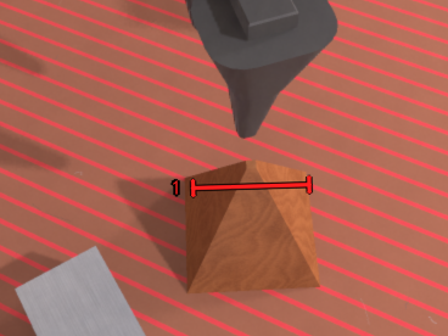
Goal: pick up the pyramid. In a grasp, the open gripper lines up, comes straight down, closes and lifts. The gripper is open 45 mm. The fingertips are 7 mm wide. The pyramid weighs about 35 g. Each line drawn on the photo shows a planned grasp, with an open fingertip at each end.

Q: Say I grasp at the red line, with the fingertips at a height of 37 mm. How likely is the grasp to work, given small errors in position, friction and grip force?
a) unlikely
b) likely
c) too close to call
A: b
